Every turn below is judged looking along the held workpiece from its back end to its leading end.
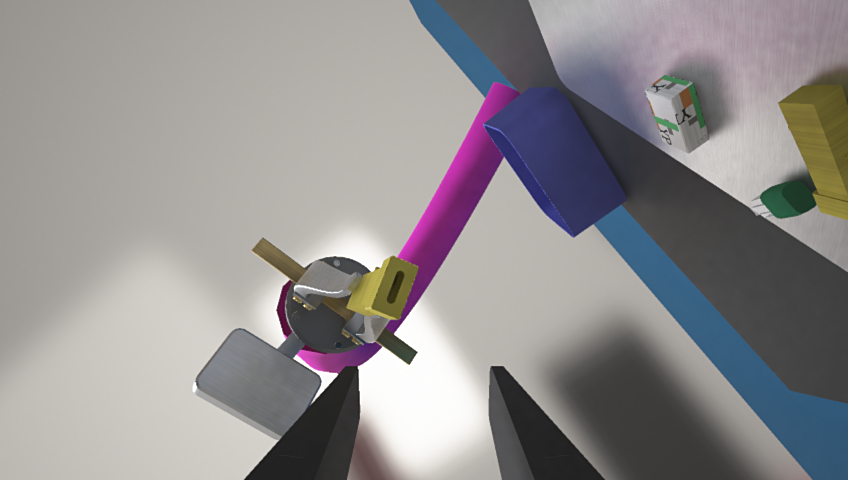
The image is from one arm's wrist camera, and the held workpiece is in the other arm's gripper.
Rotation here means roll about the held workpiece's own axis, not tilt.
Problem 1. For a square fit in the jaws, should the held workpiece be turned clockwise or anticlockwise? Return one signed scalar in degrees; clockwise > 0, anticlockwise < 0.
-14

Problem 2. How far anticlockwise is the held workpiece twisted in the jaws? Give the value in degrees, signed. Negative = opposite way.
-14
